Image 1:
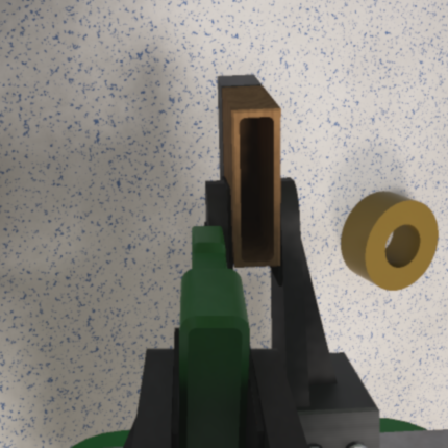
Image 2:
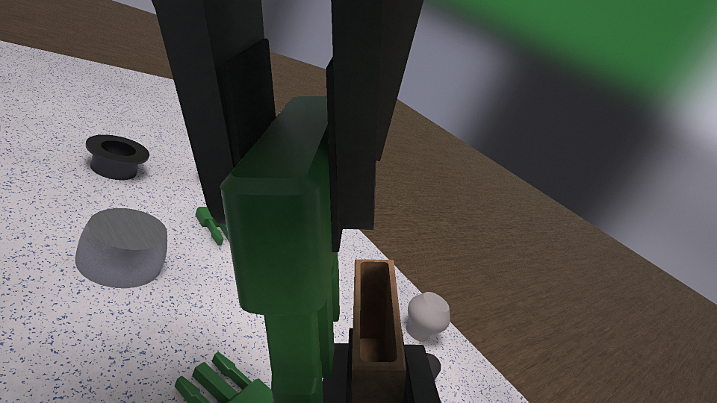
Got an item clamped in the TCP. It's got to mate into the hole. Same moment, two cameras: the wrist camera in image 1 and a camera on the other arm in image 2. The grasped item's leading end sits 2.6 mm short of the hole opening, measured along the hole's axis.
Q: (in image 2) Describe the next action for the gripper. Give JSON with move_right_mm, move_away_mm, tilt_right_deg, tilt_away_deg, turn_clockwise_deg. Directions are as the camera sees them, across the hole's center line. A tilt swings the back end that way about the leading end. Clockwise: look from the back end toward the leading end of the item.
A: {"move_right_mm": 9.8, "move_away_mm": 16.3, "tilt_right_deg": 1, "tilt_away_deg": -1, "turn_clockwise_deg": -3}
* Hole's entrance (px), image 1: (257, 192)
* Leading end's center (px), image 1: (205, 287)
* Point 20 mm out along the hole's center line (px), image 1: (275, 240)
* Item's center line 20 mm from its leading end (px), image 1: (209, 353)
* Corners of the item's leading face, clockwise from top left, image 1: (191, 226), (222, 226), (219, 344), (190, 344)
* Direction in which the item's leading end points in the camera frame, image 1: [-0.01, -0.29, 0.96]
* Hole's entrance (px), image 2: (376, 304)
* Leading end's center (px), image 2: (314, 365)
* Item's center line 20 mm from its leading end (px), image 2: (306, 248)
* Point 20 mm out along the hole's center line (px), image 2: (380, 207)
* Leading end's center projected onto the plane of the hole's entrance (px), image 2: (315, 377)
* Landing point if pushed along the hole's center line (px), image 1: (205, 280)

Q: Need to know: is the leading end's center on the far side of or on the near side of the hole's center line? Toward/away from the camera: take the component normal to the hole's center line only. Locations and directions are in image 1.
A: Far side

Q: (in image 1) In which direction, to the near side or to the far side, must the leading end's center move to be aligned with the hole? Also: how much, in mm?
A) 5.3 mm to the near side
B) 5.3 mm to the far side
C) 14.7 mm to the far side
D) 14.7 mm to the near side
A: D
